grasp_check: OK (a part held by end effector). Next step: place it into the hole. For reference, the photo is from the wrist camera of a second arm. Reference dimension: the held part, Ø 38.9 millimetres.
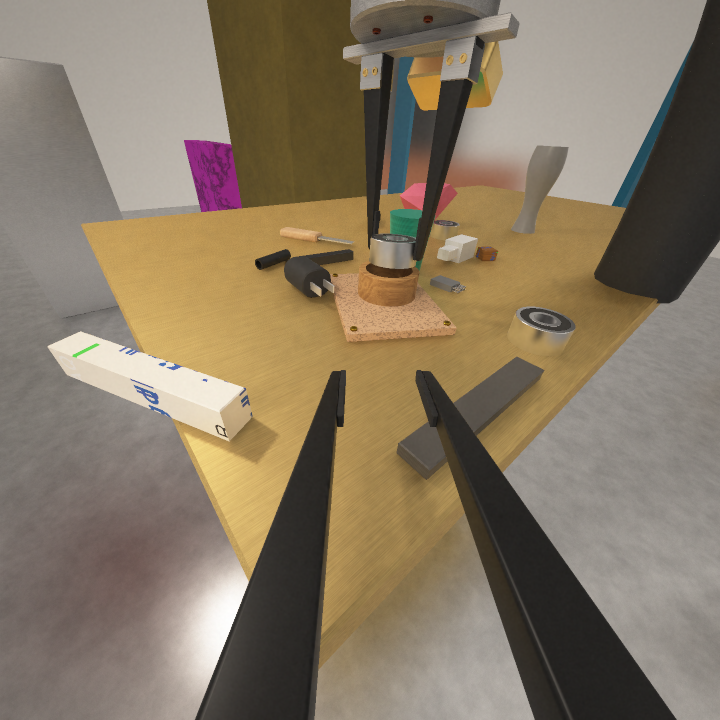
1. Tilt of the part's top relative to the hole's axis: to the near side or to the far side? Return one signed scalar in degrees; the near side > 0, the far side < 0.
-4.7
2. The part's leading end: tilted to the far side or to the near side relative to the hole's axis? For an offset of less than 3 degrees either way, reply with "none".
Near side
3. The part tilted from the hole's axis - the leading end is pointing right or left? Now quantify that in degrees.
Left, 0.2 degrees
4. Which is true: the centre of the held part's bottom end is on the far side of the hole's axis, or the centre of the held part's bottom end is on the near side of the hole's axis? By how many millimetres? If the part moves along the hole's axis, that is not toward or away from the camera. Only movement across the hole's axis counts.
Can't tell exactly from this view: somewhere between 4.0 mm to the near side and 7.0 mm to the far side. A closer look or another angle would help.
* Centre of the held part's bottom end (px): [392, 262]
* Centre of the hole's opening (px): [389, 269]
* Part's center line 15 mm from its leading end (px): [394, 243]
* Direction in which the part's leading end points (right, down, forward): [-0.06, 0.84, 0.54]
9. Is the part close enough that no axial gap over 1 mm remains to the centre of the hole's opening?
No
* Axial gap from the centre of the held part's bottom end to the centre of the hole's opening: 5.4 mm
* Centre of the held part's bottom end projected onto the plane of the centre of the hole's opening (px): [391, 268]
